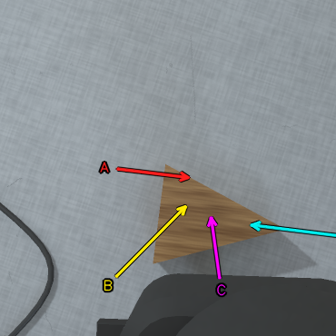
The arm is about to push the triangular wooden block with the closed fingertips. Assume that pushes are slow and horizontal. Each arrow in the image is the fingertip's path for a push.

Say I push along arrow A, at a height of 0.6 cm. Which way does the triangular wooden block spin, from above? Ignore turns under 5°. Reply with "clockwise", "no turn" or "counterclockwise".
clockwise
